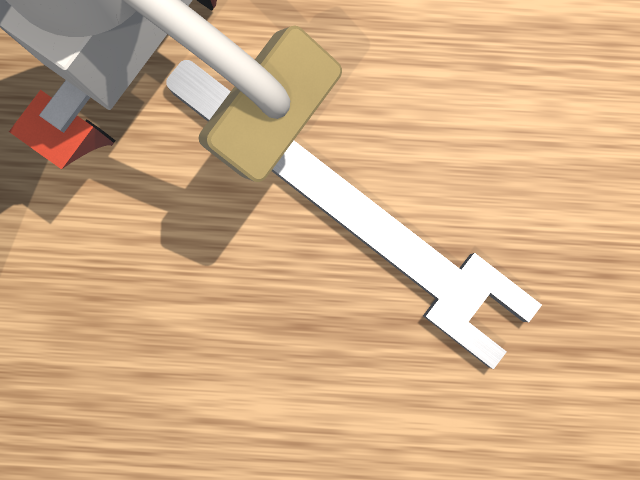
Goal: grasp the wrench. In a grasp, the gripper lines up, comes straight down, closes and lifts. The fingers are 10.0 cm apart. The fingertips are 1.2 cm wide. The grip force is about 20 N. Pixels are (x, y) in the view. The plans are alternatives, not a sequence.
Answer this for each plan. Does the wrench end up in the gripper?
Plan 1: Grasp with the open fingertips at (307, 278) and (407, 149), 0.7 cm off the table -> Yes
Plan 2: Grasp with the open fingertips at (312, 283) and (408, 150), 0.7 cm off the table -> Yes
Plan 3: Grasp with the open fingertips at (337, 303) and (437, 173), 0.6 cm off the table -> Yes
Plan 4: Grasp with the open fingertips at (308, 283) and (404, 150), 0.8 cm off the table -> Yes
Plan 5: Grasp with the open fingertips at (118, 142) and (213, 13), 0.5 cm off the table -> No
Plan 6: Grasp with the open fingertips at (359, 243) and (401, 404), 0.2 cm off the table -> No
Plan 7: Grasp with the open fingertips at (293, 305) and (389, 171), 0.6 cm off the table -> Yes
